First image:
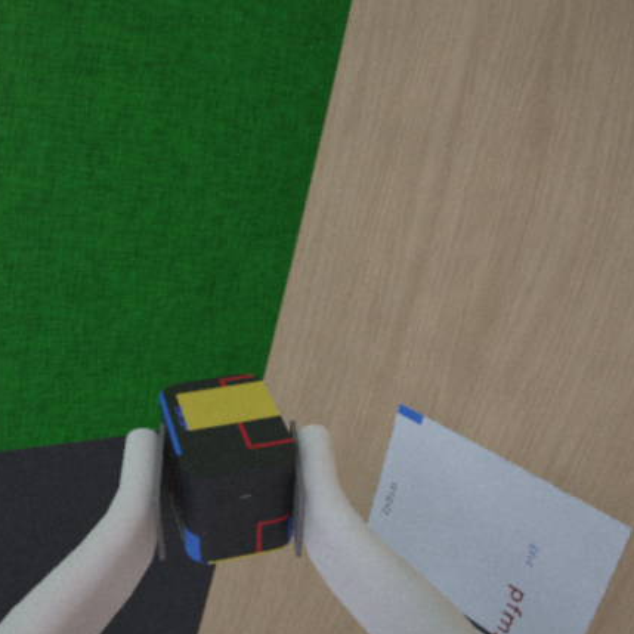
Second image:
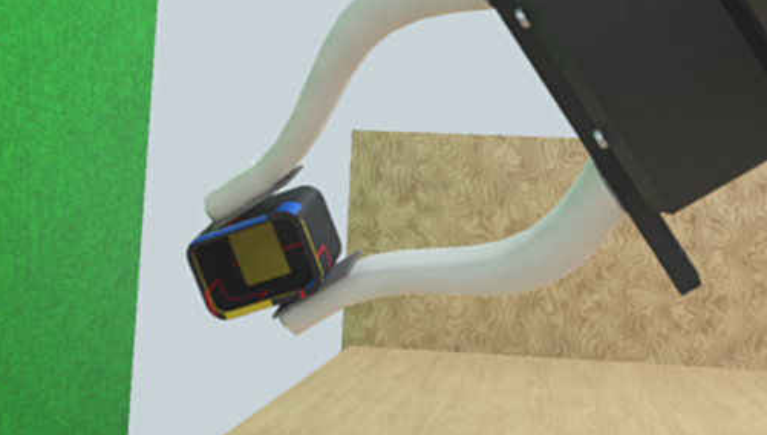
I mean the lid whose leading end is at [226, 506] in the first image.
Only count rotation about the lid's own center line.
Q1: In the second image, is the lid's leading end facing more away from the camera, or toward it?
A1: toward
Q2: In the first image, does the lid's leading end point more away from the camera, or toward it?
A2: away
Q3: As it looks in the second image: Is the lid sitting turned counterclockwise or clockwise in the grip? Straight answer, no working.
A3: clockwise
